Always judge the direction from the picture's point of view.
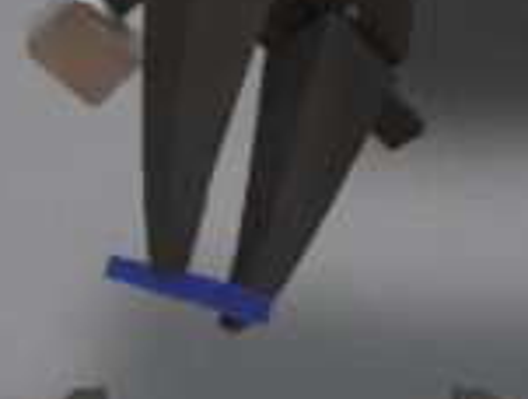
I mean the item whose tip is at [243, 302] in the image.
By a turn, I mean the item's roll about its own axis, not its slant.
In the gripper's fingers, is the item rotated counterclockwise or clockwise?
Counterclockwise

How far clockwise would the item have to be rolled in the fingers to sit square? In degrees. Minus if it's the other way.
+16.8
